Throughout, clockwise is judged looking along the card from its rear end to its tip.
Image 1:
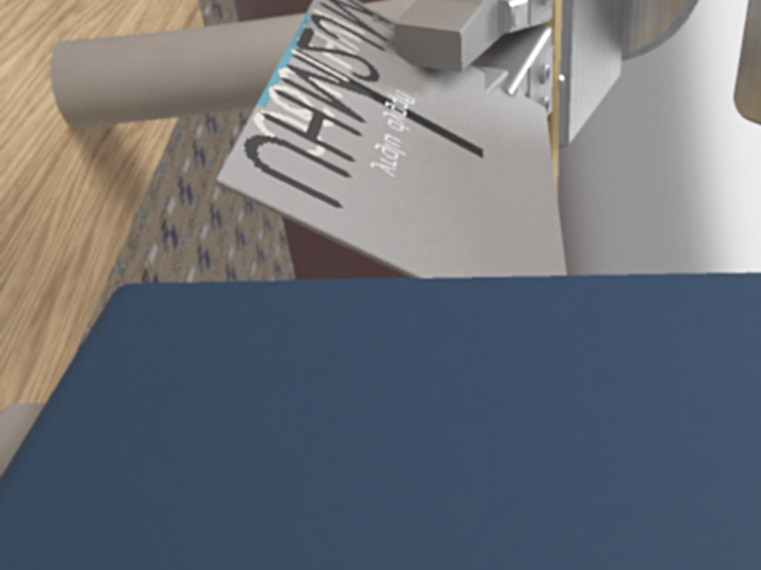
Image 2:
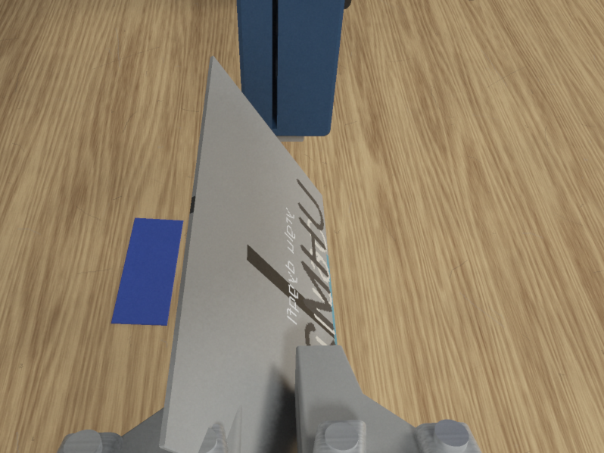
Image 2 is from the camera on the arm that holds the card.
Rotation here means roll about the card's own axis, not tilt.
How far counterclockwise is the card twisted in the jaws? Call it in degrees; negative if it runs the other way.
31.8
